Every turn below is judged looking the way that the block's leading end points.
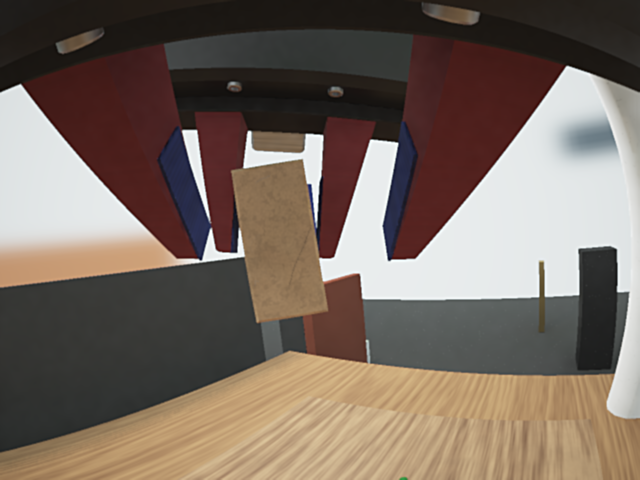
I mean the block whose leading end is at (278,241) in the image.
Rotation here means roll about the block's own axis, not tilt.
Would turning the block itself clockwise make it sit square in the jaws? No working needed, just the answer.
no

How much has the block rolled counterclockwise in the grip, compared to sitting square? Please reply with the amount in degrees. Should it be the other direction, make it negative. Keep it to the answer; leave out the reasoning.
-13
